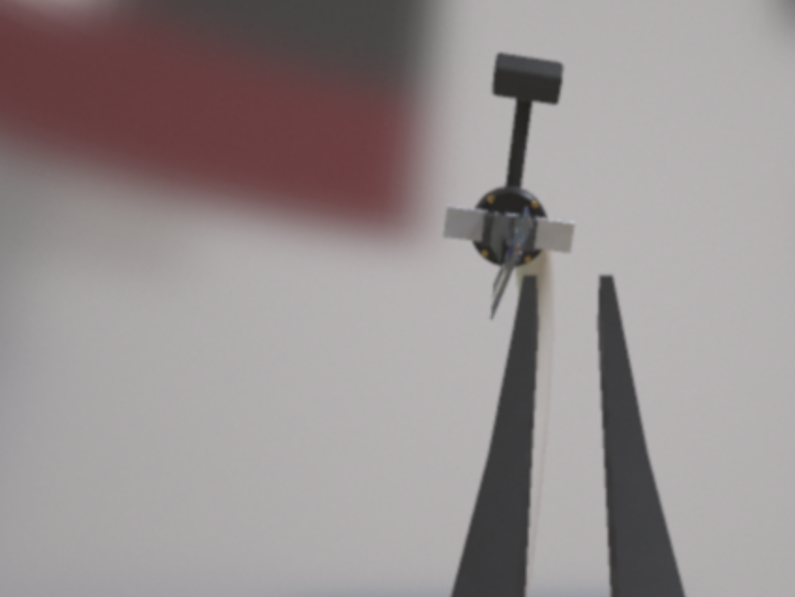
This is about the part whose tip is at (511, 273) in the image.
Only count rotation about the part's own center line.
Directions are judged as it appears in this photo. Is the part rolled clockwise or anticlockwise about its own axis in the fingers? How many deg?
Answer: 16 deg clockwise
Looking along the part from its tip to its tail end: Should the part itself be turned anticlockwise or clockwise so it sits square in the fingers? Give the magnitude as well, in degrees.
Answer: 16 deg anticlockwise
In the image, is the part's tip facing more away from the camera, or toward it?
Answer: toward
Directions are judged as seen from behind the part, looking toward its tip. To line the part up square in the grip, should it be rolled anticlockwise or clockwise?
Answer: clockwise
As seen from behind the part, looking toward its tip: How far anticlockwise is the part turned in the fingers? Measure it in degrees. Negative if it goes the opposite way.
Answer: 16
